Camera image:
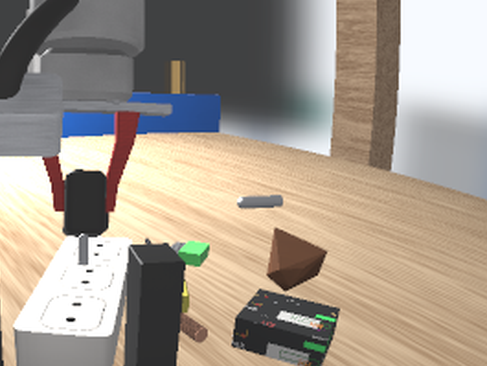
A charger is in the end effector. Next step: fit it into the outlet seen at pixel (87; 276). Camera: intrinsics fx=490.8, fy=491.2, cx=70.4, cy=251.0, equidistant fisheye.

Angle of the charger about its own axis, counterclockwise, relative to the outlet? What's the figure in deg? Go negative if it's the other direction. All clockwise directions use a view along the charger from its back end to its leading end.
14
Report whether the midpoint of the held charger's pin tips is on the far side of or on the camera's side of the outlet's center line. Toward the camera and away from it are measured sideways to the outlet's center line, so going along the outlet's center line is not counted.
camera's side
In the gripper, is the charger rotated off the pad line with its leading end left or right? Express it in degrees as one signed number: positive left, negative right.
1
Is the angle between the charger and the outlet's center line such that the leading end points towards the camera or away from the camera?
towards
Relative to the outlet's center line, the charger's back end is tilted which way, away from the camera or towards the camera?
away
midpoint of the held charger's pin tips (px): [82, 265]
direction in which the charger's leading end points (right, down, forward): [-0.02, 1.00, -0.03]
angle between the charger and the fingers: 10 degrees
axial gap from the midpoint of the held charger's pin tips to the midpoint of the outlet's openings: 0.0153 m
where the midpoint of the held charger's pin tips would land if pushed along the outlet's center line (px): [82, 288]
